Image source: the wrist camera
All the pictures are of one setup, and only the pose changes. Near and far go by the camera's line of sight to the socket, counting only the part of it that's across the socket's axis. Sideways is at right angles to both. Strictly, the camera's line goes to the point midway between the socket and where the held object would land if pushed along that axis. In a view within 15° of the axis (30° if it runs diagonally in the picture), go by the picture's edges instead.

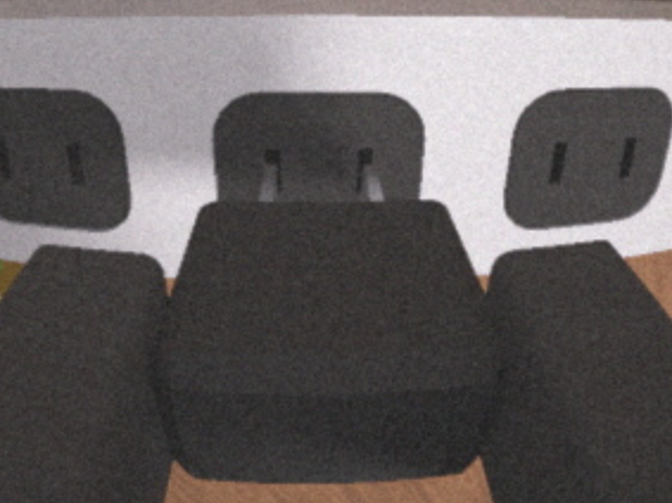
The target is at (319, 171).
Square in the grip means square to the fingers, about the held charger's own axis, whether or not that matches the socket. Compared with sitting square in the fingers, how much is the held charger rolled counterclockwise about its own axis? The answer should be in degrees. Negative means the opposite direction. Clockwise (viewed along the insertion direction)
0
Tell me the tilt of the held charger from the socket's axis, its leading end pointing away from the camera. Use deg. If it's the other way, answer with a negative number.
0
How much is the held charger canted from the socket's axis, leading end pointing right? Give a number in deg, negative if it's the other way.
0

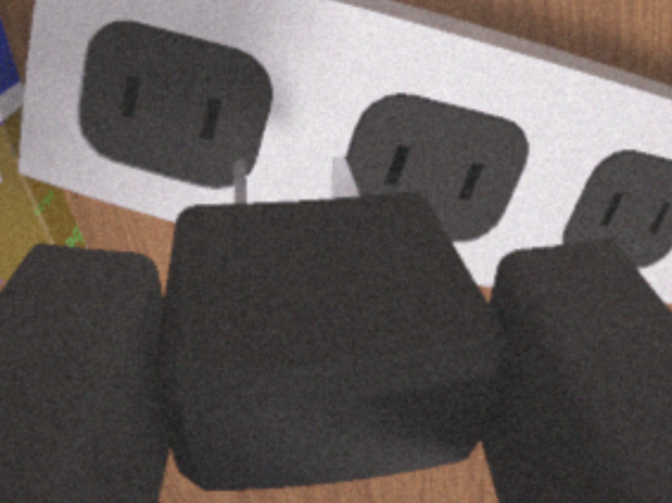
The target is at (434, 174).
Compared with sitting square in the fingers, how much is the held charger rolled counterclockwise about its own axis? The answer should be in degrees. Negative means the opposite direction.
0
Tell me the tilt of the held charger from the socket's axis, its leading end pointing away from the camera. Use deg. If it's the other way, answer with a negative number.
-4
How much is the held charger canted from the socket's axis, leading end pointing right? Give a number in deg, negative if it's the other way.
-6

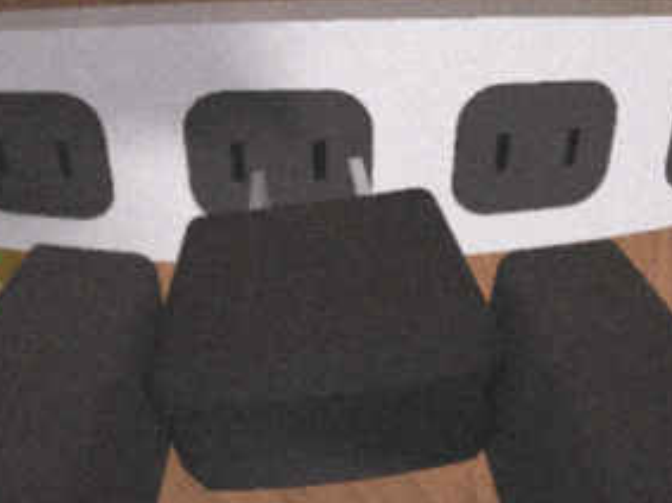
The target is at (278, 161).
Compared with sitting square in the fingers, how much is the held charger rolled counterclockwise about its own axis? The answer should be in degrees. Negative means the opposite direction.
7
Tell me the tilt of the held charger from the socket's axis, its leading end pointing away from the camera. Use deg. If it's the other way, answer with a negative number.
0
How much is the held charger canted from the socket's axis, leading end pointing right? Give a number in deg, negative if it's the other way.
-2

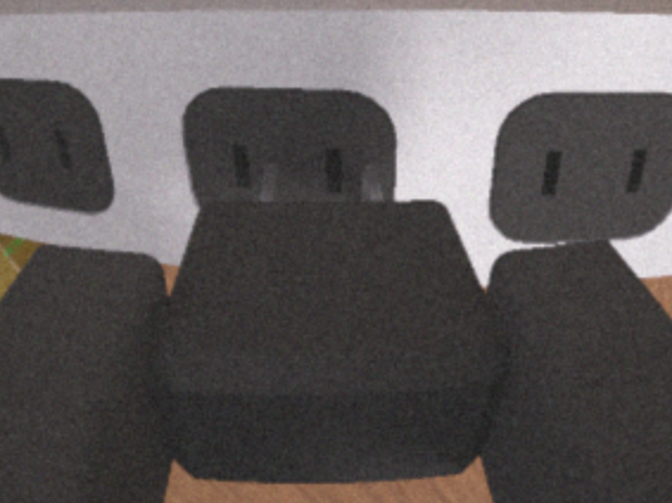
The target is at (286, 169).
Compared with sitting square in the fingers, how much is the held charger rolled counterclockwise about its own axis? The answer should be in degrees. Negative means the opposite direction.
0
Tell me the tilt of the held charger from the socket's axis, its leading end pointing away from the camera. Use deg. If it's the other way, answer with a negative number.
6
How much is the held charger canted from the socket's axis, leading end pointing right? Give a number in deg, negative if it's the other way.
-8

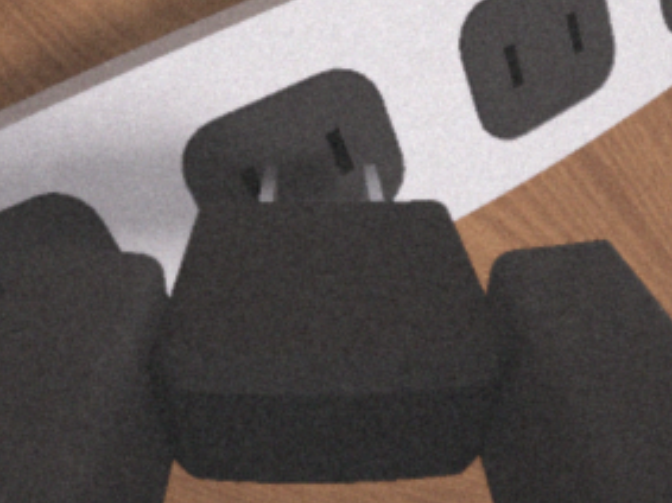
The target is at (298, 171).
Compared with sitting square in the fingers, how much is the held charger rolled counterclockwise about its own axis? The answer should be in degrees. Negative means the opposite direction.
0
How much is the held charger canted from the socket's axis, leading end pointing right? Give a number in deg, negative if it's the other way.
14

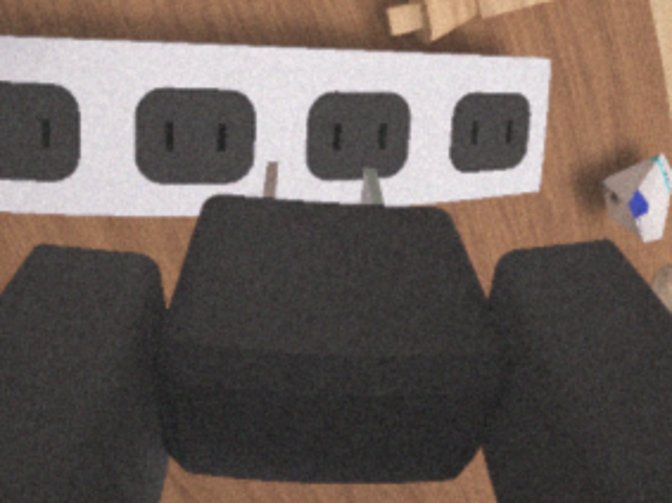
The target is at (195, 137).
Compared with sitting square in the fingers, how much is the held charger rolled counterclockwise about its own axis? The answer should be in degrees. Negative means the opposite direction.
-5
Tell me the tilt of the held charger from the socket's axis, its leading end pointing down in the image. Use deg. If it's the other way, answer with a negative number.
-13
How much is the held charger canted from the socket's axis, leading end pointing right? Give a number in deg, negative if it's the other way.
17

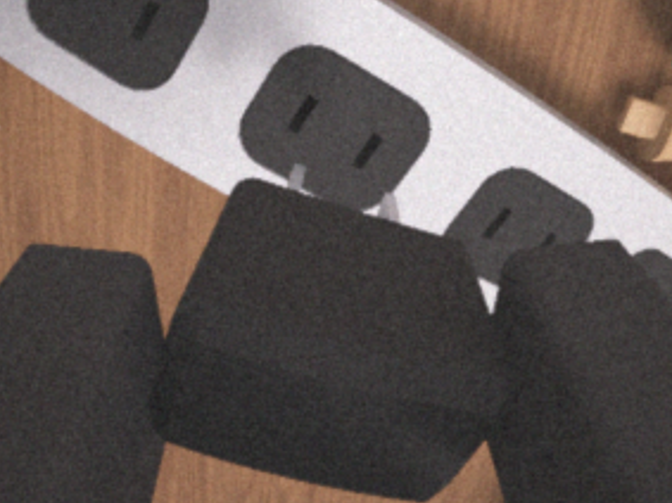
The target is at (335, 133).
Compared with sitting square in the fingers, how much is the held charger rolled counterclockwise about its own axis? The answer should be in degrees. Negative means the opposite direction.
-18
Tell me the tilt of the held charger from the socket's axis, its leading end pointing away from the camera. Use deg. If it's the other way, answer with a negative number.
4
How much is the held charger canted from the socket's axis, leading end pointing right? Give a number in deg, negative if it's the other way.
4

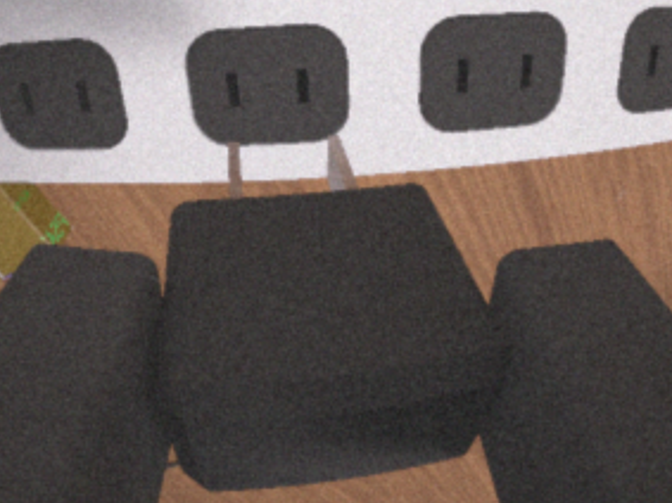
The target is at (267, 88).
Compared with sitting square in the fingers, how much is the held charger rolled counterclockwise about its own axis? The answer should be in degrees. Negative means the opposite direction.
0
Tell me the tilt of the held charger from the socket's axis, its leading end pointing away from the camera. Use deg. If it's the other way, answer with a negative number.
-2
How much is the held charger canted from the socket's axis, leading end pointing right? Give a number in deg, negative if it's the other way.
-8
